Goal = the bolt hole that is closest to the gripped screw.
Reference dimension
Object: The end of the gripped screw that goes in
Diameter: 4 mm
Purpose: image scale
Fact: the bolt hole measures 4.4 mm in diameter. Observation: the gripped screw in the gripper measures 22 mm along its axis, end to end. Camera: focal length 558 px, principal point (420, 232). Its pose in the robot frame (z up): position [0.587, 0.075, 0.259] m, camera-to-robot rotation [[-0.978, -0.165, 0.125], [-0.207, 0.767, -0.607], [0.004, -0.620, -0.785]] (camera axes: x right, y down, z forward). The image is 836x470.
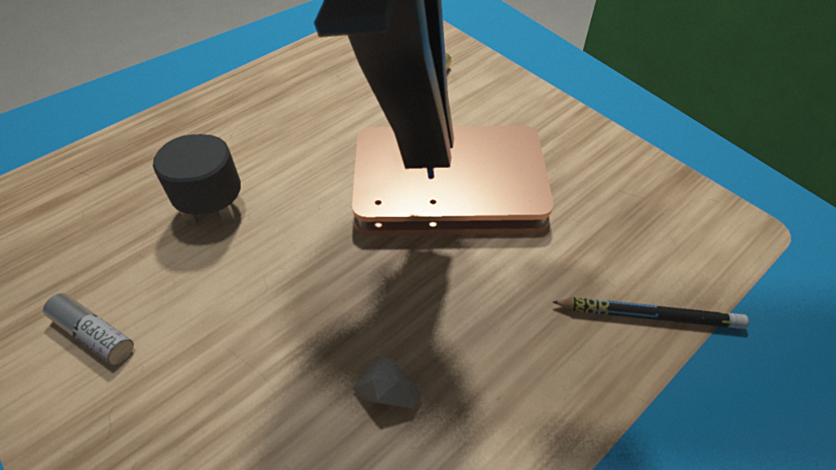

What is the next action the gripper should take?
Swing the gripped screw's rear end 6.2 degrees right, pivoting on its bottom. Move the gripped screw 1.5 mm right. Then guide it straight in.
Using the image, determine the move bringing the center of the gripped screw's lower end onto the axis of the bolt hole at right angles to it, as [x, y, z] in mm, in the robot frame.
[-1.5, -0.1, 0.0]
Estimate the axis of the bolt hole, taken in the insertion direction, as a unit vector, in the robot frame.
[0.00, 0.00, -1.00]
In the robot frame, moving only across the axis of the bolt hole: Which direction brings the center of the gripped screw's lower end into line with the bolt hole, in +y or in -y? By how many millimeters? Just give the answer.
-y, 0.1 mm
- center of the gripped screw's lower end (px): (431, 177)
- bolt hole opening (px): (433, 201)
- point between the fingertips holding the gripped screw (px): (430, 153)
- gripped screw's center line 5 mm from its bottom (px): (430, 170)
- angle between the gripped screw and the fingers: 3.9 degrees
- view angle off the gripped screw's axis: 44.8 degrees
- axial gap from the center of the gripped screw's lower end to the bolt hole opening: 20.2 mm
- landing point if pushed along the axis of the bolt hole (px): (430, 201)
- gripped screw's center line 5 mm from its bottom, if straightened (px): (431, 170)
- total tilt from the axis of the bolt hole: 6.2 degrees
